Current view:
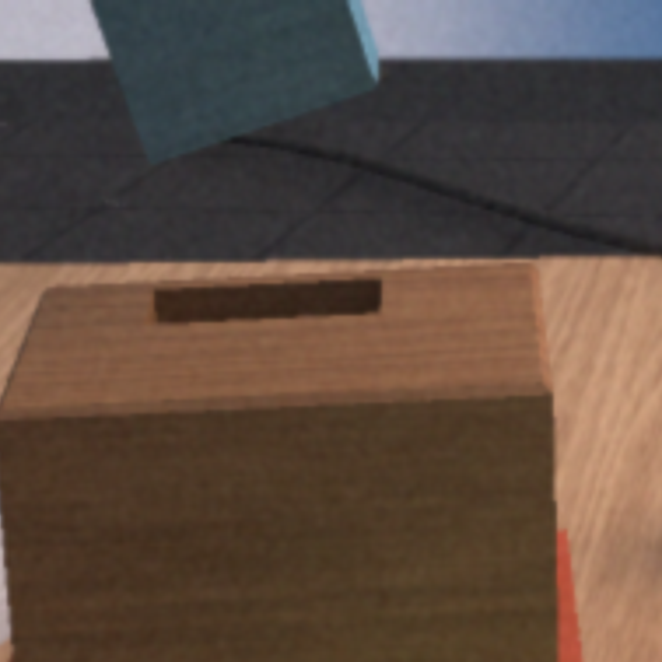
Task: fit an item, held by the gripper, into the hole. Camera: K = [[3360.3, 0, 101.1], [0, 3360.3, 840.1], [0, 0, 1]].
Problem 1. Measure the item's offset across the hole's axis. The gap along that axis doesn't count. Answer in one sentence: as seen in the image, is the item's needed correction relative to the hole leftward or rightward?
Its needed correction is leftward.

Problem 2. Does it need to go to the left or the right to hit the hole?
left

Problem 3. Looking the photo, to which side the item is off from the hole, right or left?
Right

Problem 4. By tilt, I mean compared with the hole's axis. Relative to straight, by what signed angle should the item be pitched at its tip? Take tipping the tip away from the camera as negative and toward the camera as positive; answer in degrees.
+4°

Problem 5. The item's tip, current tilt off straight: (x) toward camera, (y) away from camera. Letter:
y

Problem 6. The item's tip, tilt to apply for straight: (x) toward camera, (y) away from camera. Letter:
x

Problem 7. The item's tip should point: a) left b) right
a

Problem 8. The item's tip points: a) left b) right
b
